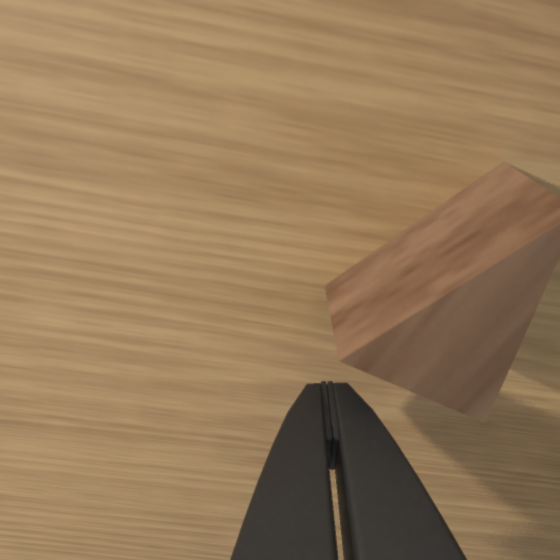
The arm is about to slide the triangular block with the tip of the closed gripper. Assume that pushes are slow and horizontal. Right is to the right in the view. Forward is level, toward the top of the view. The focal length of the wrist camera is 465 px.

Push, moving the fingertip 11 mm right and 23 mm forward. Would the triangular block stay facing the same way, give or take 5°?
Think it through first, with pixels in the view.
The push goes from [325, 398] to [381, 317].
In the view, it goes mostly up.
The center of mass is at [438, 300]. Projected to the push's height, it's at [446, 313].
The push's line passes left of the center of mass.
Pushing up, left of the center of mass, turns it clockwise.
Answer: No

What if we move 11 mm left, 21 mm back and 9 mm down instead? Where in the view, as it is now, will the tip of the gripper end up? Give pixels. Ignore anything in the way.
[278, 433]
